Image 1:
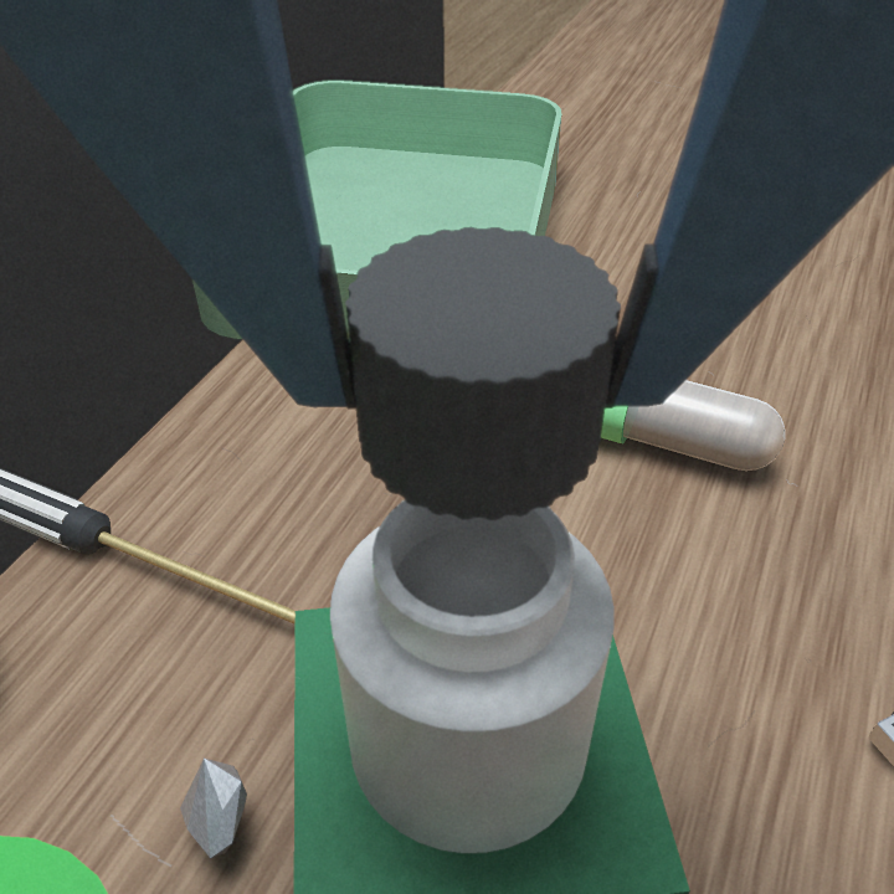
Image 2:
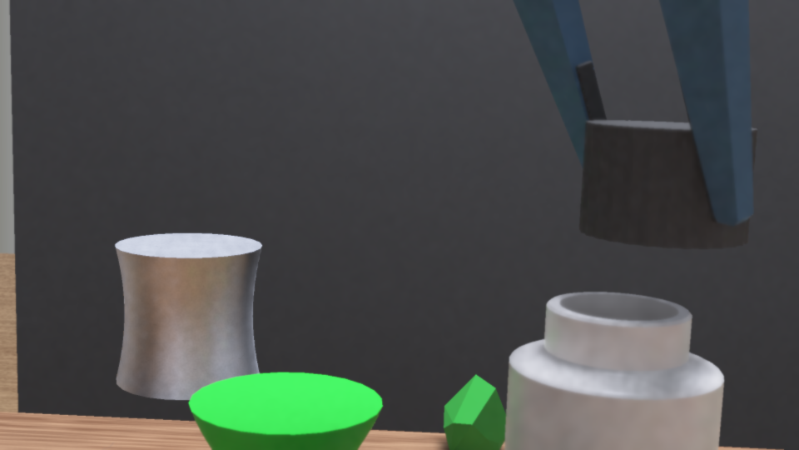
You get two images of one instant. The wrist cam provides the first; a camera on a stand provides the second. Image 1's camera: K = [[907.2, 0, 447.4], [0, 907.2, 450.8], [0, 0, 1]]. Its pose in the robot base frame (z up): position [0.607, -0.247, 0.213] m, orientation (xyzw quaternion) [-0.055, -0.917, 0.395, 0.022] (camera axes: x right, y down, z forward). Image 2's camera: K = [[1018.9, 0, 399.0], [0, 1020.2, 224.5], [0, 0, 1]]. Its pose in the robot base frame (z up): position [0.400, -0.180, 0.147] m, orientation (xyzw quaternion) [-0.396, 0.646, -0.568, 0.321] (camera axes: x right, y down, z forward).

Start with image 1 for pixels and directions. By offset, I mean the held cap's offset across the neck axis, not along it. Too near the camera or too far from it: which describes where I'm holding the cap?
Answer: Too far from it.
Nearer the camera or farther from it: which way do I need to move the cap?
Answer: Nearer the camera.
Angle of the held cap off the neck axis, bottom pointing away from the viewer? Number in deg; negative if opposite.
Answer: 0
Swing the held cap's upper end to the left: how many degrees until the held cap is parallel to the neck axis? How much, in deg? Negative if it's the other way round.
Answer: 0
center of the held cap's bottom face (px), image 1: (478, 431)
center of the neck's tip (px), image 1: (473, 548)
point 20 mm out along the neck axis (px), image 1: (475, 467)
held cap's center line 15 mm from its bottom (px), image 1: (481, 361)
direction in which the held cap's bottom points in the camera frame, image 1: [0.00, 0.73, 0.69]
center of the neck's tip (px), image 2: (618, 306)
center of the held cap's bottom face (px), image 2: (661, 234)
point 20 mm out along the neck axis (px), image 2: (623, 227)
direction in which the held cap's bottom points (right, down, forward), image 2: [-0.04, 0.99, 0.15]
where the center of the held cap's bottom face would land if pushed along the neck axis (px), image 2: (656, 305)
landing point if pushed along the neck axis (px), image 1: (476, 503)
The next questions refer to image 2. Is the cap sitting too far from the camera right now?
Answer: Yes
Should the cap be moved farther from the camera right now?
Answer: No
